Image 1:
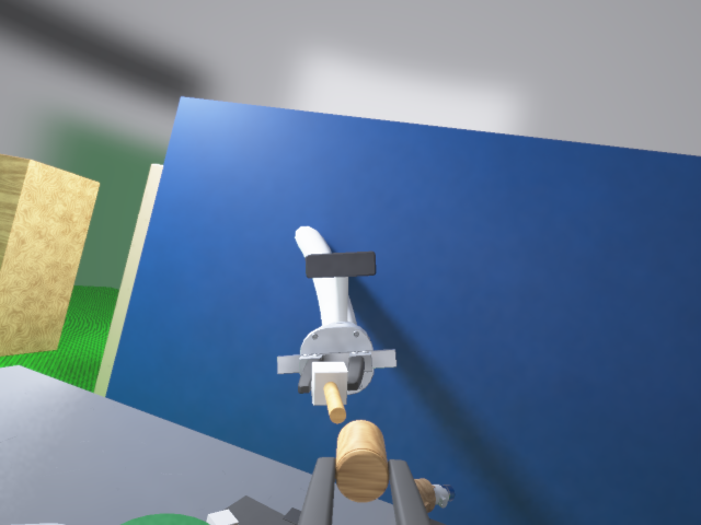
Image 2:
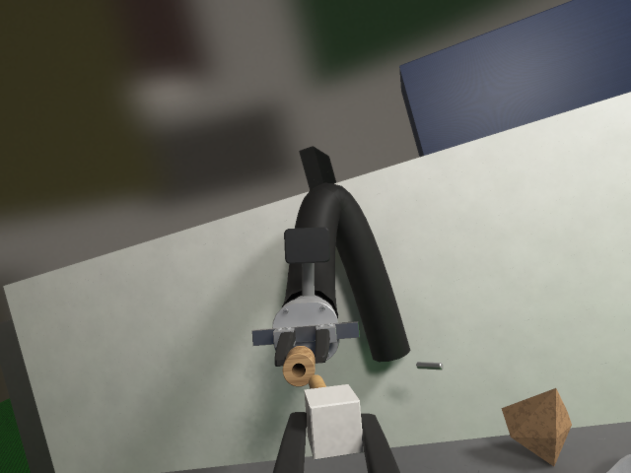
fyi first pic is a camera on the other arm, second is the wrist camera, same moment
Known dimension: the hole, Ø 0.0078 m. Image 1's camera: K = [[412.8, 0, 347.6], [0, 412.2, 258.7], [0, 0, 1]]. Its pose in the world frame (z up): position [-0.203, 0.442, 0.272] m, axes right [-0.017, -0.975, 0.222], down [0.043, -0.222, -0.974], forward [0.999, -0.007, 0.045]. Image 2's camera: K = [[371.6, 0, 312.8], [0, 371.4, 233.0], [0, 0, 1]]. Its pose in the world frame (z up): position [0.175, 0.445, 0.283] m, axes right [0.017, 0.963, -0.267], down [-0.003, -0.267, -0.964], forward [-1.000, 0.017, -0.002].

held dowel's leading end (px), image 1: (338, 415)
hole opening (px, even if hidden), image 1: (360, 442)
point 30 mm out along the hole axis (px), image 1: (359, 409)
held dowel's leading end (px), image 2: (315, 382)
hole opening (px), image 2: (298, 370)
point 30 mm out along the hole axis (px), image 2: (295, 386)
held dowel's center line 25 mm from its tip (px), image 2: (323, 400)
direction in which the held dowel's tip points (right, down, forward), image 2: [-0.13, 0.09, 0.99]
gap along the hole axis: 25 mm
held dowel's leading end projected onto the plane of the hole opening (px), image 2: (316, 369)
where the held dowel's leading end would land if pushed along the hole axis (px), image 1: (335, 442)

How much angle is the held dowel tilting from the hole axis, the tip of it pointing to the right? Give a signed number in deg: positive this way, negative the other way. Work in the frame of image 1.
+8

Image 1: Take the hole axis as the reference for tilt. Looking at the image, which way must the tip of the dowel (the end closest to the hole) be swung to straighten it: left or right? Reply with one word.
left

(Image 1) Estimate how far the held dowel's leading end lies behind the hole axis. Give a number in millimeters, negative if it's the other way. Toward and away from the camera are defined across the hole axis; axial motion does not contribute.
0

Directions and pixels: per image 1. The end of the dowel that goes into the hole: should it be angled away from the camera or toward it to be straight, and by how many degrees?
Away from the camera, 2°

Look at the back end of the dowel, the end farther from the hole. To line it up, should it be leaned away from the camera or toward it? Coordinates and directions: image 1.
Toward it

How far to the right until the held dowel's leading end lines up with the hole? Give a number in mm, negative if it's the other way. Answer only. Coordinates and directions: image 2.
-10
